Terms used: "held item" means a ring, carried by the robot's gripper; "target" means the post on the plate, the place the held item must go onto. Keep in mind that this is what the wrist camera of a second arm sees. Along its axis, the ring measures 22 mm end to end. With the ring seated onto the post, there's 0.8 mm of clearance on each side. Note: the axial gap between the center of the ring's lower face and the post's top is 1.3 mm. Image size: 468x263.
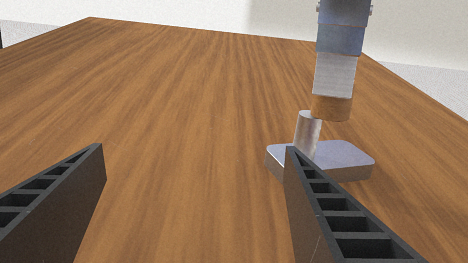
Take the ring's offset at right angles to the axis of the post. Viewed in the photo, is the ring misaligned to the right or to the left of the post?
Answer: Right
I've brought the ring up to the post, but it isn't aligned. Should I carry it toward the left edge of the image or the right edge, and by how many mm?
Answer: The left edge, 11.7 mm
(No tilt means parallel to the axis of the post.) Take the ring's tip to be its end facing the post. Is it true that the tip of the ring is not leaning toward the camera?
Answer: No
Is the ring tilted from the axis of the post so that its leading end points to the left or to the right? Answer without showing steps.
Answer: Right
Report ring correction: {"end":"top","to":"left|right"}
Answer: {"end":"top","to":"right"}
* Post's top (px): (310, 114)
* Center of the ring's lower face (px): (329, 115)
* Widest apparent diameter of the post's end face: 25 px
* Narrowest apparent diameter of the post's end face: 8 px
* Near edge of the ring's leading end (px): (329, 121)
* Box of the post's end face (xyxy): [298, 109, 323, 119]
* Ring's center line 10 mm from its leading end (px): (332, 100)
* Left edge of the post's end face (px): (298, 112)
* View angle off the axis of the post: 71.0 deg
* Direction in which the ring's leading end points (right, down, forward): [-0.06, 0.95, 0.32]
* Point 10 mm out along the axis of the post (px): (314, 99)
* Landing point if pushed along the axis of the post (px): (329, 117)
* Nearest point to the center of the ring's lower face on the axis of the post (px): (311, 112)
